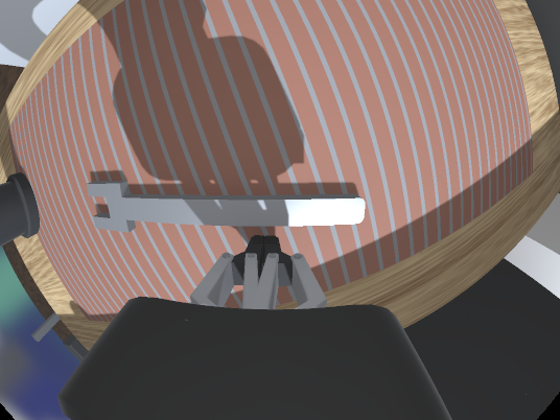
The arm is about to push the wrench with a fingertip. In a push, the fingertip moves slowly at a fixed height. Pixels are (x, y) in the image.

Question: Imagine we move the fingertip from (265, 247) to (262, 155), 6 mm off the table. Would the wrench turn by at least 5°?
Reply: Yes
